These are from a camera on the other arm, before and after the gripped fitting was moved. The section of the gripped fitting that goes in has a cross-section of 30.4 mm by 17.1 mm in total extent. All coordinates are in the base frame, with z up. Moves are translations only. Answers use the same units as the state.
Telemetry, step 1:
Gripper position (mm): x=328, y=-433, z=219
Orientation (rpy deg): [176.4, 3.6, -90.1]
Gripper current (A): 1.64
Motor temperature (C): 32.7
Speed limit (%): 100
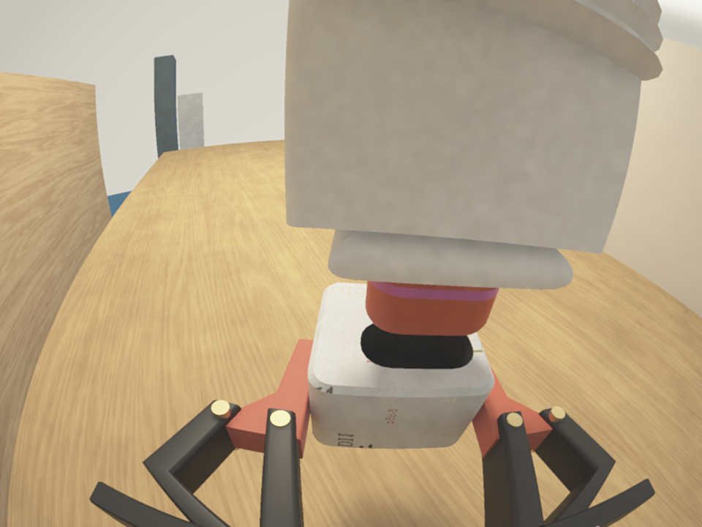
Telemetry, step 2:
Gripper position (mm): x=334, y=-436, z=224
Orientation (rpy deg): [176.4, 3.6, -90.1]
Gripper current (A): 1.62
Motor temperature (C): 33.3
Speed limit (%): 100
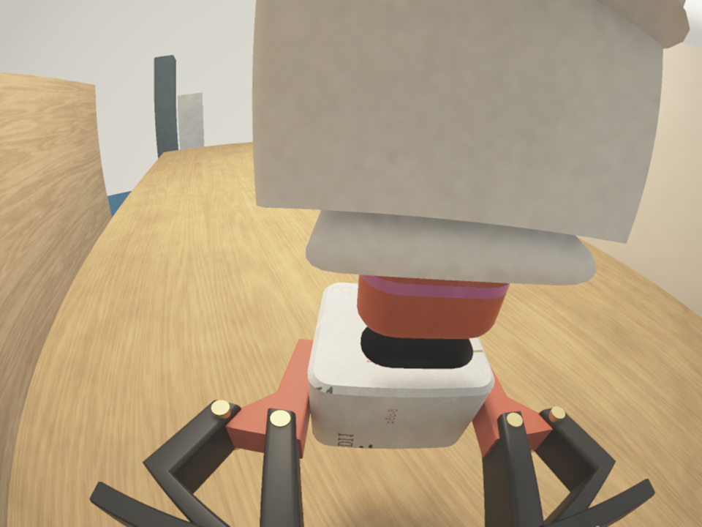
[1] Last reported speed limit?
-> 100%
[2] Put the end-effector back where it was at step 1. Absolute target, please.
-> x=328, y=-433, z=219
